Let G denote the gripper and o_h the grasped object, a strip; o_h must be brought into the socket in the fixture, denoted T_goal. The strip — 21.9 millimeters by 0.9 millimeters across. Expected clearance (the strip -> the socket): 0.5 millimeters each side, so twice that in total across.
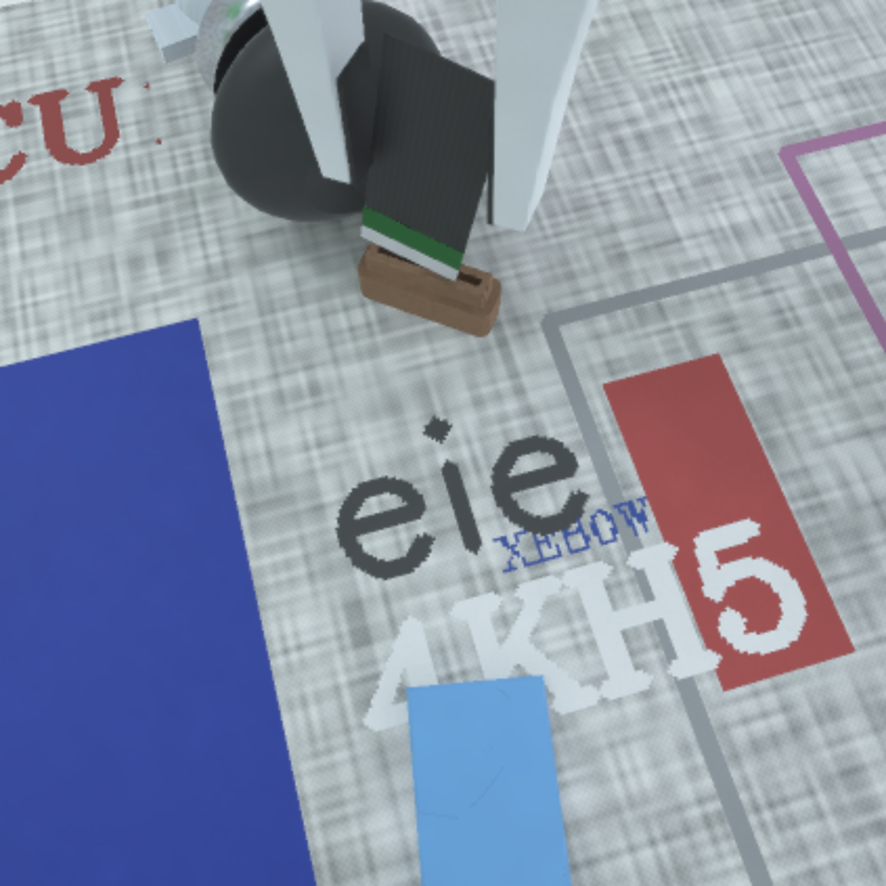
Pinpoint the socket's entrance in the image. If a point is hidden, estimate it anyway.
[428, 264]
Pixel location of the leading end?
[408, 257]
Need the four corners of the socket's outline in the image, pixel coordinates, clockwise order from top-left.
[380, 244], [481, 278], [478, 285], [377, 251]
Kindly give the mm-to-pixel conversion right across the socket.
4.8
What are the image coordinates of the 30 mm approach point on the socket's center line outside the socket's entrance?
[426, 171]
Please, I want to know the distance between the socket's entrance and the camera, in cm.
18.9 cm
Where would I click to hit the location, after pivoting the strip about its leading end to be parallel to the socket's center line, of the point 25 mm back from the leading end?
[403, 180]
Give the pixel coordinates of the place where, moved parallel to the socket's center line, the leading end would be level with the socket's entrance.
[409, 262]
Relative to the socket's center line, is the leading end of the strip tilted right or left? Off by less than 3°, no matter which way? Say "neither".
Left
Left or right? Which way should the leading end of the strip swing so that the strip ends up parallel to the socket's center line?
Right
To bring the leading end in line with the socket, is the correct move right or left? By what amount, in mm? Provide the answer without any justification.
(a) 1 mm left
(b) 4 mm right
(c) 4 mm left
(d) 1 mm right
b
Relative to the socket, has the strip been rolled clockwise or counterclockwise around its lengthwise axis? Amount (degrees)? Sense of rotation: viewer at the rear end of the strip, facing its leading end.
3° clockwise
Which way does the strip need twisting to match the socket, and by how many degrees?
Counterclockwise, 3°
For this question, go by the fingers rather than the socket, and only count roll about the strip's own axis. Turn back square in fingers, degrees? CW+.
-2°
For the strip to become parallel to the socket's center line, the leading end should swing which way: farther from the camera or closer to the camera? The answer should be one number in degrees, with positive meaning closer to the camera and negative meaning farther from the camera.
-1
